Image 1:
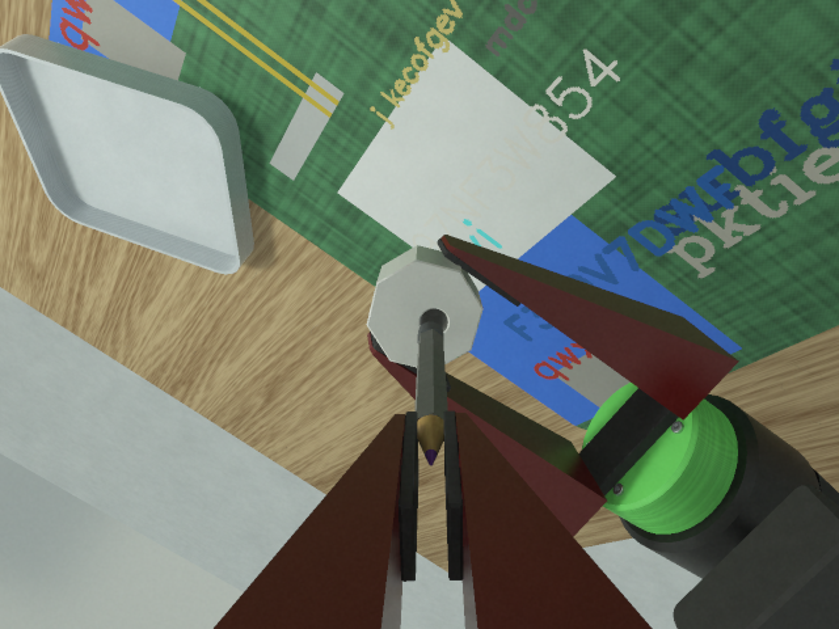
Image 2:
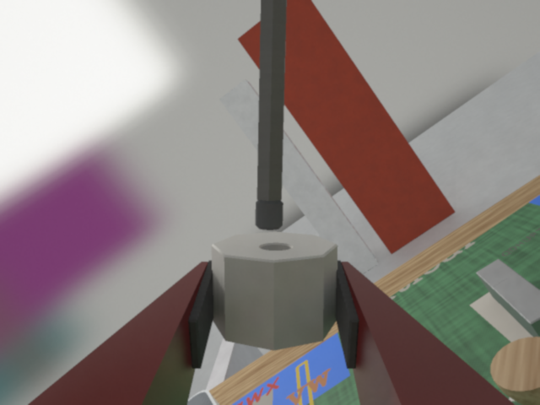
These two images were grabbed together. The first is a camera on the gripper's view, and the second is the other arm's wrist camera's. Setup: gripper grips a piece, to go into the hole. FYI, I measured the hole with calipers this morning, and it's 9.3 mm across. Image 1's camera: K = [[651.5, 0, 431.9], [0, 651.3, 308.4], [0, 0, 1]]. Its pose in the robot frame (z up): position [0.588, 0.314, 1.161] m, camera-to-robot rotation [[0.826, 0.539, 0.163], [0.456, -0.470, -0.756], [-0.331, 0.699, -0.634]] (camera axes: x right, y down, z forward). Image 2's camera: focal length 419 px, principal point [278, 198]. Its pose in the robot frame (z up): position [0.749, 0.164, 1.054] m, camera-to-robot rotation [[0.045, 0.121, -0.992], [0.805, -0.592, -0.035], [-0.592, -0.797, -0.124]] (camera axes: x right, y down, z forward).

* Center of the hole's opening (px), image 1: [434, 322]
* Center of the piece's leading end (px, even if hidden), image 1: [430, 333]
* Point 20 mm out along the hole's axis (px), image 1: [434, 342]
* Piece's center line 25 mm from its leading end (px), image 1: [430, 358]
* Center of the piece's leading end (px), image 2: [268, 228]
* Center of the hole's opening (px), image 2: [275, 246]
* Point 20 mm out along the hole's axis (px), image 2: [275, 179]
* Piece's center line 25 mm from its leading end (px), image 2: [270, 143]
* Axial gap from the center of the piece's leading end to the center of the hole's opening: 5.6 mm
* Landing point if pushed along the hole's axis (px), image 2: [268, 246]
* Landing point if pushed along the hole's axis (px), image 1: [430, 327]
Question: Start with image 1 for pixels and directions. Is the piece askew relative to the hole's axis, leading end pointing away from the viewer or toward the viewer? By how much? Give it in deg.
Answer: 2° away
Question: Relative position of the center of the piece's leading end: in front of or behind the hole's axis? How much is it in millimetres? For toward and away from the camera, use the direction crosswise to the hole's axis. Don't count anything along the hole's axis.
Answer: 1.7 mm behind
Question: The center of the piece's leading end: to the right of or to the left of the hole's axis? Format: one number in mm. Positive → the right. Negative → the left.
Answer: -1.2
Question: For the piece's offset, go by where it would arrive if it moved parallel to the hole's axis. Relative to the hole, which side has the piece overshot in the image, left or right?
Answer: Left
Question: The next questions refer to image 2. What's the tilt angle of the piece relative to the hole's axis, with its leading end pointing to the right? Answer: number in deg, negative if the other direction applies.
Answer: -1
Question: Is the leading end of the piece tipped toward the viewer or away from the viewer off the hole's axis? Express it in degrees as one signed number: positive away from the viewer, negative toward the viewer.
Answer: -1
